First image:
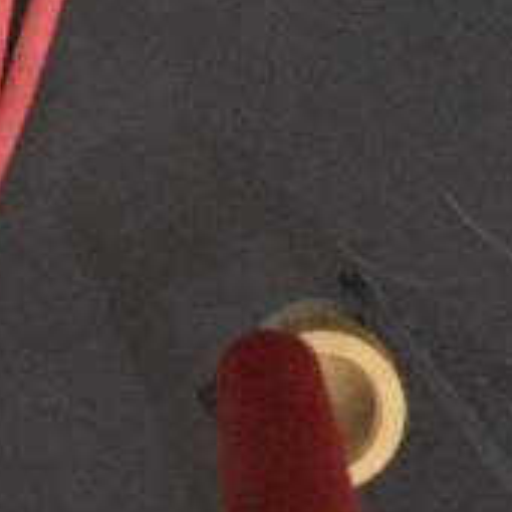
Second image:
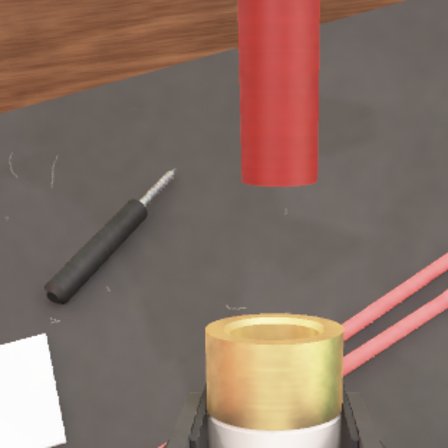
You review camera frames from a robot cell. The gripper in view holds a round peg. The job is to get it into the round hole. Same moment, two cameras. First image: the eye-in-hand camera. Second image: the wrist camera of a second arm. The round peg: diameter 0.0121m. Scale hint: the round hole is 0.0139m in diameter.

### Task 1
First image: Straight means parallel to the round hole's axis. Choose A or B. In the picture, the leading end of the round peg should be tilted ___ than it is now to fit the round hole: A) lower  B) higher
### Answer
A

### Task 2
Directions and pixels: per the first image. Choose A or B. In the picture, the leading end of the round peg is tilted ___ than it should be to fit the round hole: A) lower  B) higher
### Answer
B

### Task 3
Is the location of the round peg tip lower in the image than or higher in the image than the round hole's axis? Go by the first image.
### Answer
Higher

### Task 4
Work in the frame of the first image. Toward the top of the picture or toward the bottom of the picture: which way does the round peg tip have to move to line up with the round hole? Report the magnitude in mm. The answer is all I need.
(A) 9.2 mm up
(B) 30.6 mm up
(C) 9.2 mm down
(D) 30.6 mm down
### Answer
C
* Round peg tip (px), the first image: [269, 380]
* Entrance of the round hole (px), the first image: [321, 413]
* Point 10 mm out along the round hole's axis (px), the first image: [323, 433]
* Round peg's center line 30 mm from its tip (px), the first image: [285, 481]
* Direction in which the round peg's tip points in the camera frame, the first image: [-0.06, -0.35, 0.94]
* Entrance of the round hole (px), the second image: [274, 327]
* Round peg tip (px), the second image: [279, 181]
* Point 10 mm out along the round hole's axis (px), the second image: [274, 262]
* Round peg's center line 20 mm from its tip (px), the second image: [278, 45]
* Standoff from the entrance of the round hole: 21.5 mm
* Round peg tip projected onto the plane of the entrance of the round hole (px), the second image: [279, 313]
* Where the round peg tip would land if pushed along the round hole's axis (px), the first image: [272, 342]
